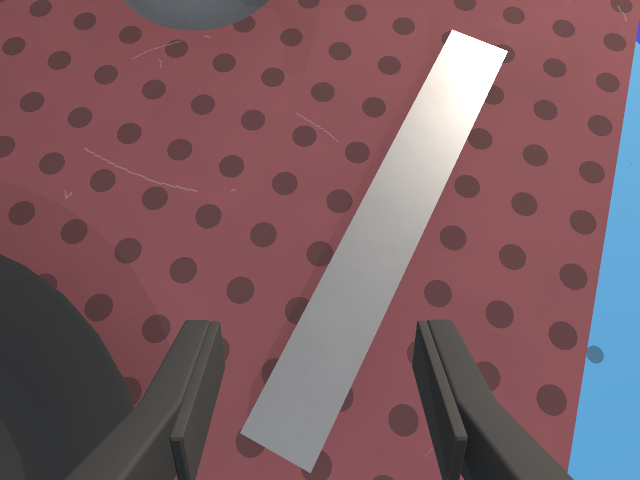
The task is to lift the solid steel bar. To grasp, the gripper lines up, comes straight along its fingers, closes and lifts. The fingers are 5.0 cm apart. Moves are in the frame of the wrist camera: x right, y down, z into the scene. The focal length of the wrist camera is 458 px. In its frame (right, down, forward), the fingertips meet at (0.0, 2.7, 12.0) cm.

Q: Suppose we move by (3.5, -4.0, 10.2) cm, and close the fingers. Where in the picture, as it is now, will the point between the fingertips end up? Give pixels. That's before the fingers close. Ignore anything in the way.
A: (392, 213)

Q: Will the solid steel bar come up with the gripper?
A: No.

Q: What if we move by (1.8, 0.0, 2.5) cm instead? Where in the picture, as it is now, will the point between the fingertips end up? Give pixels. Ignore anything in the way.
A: (375, 326)

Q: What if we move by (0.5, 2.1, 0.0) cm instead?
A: (339, 423)

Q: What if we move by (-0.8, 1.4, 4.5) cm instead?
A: (296, 355)

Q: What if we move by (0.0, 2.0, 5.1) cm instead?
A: (319, 366)
